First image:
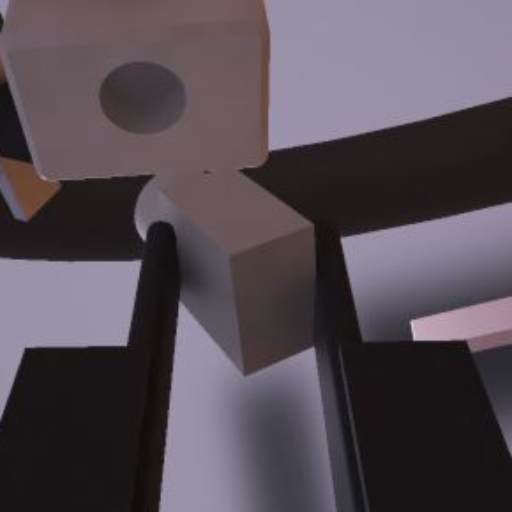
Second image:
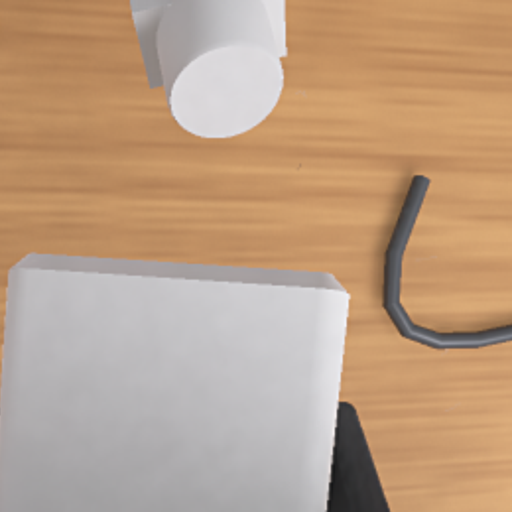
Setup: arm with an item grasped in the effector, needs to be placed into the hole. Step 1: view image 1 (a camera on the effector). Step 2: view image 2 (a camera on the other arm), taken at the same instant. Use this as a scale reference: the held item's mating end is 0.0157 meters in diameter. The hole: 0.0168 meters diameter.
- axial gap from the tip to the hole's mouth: 27 mm
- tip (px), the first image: (175, 208)
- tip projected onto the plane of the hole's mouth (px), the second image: (206, 301)
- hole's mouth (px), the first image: (143, 99)
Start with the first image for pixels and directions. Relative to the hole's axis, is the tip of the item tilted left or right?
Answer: left
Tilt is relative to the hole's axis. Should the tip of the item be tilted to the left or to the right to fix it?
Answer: The tip should be tilted to the right.
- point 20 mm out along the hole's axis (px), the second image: (191, 135)
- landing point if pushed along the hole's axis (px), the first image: (172, 111)
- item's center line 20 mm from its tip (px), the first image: (228, 257)
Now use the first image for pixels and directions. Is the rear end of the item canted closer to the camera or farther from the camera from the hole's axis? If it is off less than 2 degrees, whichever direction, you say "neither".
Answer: closer
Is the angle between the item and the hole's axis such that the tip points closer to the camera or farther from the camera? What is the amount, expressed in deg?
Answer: 21 degrees farther
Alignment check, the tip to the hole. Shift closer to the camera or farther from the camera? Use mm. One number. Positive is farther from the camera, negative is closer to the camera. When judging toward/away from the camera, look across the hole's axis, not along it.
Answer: -3
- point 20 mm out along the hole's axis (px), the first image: (142, 168)
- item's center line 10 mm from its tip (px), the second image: (213, 40)
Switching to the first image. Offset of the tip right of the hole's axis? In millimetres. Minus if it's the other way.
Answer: 6
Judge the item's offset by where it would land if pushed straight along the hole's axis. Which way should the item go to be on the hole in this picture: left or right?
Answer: left
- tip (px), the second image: (225, 95)
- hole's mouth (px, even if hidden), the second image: (177, 294)
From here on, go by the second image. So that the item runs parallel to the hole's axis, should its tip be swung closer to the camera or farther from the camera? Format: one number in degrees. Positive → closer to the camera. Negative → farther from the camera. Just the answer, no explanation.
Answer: -27
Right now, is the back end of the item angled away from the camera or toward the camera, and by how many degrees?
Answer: Away from the camera, 27 degrees
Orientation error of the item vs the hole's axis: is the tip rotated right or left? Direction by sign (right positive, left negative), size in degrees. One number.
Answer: 13
